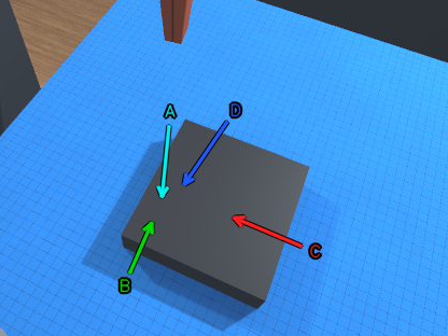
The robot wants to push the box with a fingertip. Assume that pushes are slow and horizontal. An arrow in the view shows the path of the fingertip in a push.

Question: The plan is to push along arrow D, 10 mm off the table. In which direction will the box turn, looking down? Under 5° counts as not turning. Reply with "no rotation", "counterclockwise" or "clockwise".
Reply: counterclockwise
